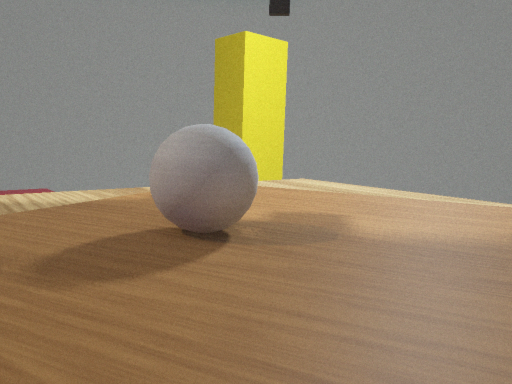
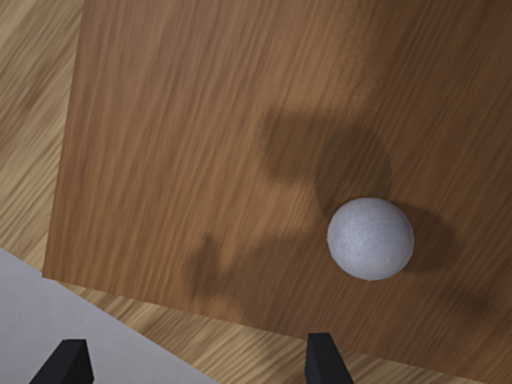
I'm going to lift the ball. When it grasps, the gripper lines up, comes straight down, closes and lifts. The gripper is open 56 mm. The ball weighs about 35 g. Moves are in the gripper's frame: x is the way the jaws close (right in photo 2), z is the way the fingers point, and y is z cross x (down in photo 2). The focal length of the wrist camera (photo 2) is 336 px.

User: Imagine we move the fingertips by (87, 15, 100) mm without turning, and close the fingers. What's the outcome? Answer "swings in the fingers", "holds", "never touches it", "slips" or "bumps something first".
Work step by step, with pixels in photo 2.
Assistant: Open fingertips: (324, 229) and (421, 228)
Their height above the table: 29 mm
Way in: clear.
The fingers overlap it by 19 mm from their tips.
Width at the pads: 45 mm
Once gripped, the pads press on it about 10° from head-on.
Weight: about 35 g
Center of mass: (369, 238), 9 mm horizontally from the middle of where it's gripped
The pads can hold that.
Answer: holds

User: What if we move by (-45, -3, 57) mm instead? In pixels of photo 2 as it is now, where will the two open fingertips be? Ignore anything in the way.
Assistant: (34, 241) and (173, 240)

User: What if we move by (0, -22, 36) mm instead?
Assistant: (124, 219) and (290, 218)

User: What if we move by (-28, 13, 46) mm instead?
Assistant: (70, 291) and (212, 288)

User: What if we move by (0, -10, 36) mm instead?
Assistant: (128, 253) and (288, 251)
